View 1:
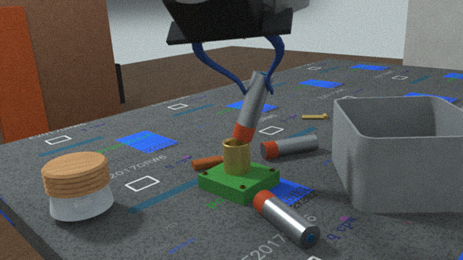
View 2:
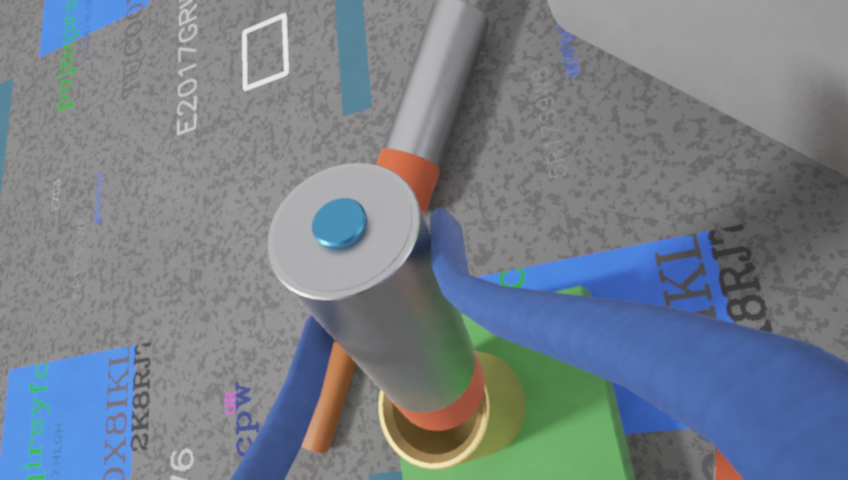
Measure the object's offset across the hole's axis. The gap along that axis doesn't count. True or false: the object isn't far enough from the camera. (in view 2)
True
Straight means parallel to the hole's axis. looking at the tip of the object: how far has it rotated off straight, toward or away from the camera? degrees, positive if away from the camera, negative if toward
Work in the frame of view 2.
+12°
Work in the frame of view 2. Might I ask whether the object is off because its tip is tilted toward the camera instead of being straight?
No
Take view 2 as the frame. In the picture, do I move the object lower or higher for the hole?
Move it lower in the picture.
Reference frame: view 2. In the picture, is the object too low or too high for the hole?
It's too high in the picture.
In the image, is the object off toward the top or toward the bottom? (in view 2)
Top
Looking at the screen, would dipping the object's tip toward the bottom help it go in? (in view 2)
No
